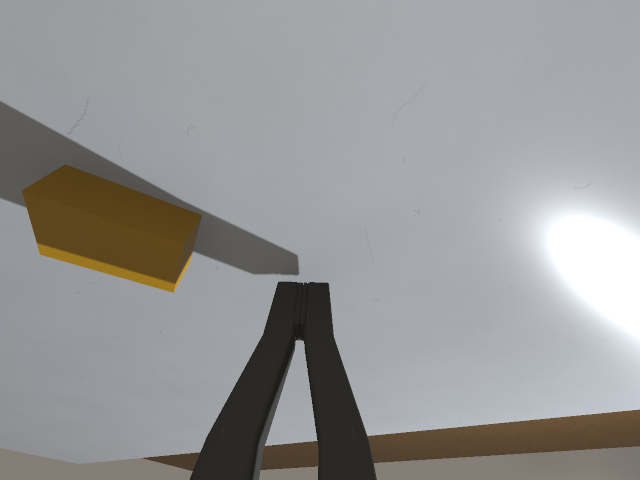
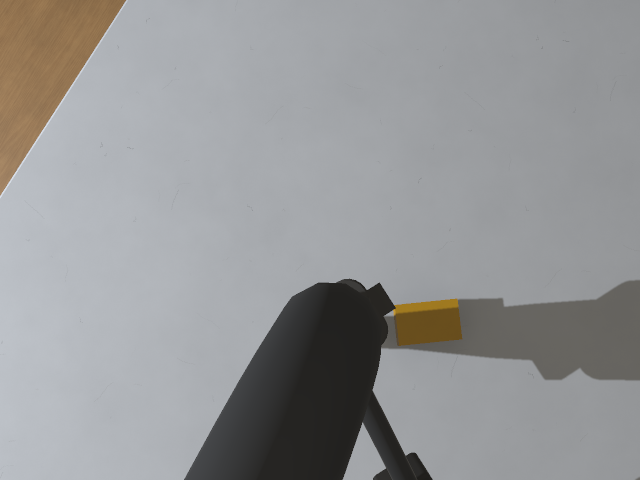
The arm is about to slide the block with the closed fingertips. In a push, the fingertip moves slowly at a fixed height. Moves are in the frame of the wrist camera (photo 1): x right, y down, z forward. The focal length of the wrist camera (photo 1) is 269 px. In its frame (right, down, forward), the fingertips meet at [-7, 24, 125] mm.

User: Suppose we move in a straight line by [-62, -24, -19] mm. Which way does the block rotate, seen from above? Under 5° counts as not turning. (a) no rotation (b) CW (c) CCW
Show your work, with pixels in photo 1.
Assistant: The push goes from [303, 291] to [143, 239].
In photo 1, it goes mostly left.
The center of mass is at [124, 234].
The push's line passes through the center of mass.
Pushing left, through the center of mass, slides it with almost no turn.
Answer: a

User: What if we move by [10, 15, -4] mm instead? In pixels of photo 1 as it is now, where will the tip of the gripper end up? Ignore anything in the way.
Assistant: [325, 326]
